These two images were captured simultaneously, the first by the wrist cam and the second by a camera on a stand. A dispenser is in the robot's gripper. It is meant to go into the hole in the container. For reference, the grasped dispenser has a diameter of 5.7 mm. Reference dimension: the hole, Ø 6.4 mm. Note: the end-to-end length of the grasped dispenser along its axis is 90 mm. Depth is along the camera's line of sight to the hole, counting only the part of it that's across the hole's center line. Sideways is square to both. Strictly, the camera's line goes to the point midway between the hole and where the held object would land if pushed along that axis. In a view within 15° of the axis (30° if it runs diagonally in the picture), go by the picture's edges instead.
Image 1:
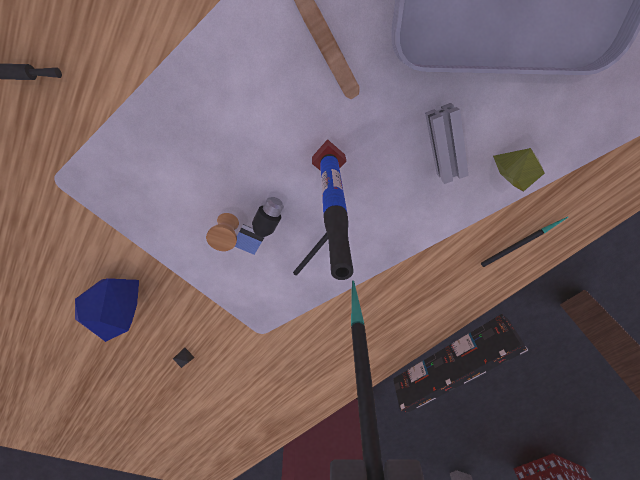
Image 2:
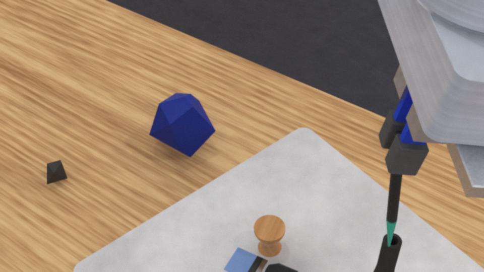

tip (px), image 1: (353, 281)
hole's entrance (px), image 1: (342, 272)
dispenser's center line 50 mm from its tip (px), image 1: (364, 385)
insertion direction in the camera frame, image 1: [-0.02, -0.59, 0.81]
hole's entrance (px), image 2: (392, 240)
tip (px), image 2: (388, 245)
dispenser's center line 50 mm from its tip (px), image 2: (394, 189)
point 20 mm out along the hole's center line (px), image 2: (398, 219)
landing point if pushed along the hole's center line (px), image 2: (388, 248)
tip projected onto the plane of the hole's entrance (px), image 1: (352, 277)

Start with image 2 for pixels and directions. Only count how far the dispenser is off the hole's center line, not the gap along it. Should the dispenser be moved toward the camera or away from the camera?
away from the camera

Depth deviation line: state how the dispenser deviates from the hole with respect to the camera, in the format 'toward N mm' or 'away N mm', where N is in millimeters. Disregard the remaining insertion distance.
toward 6.0 mm

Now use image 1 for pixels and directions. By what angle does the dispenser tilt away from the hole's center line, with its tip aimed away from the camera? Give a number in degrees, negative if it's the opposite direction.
-4

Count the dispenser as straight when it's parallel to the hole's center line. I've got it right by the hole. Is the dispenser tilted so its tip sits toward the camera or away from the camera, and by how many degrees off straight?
Tip toward the camera, 4°
